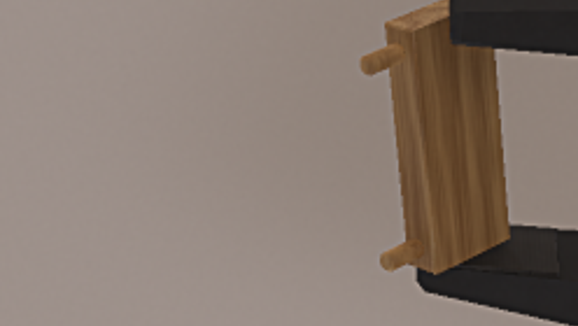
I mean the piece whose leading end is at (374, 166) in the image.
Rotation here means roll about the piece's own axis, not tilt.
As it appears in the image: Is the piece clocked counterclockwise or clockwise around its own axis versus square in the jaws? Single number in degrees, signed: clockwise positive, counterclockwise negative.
-16
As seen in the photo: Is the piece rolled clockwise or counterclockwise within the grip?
counterclockwise
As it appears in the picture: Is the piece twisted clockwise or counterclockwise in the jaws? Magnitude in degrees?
16° counterclockwise
